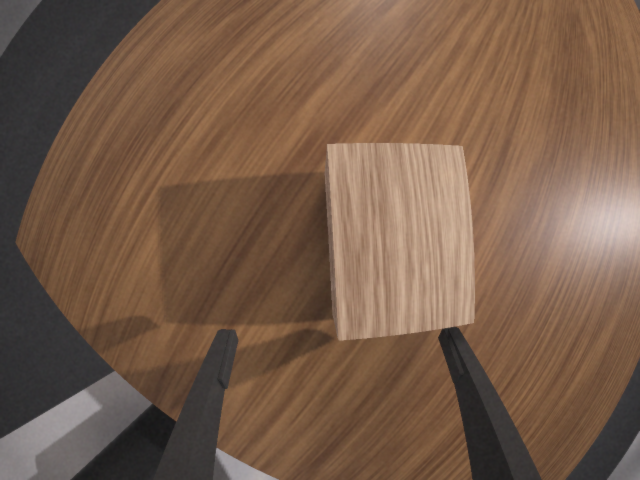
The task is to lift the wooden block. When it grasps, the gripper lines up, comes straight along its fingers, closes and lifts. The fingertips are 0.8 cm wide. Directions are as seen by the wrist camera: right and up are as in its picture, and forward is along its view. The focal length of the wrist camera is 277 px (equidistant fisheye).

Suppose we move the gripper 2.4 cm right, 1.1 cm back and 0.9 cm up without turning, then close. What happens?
It's held firmly, and lifts cleanly.
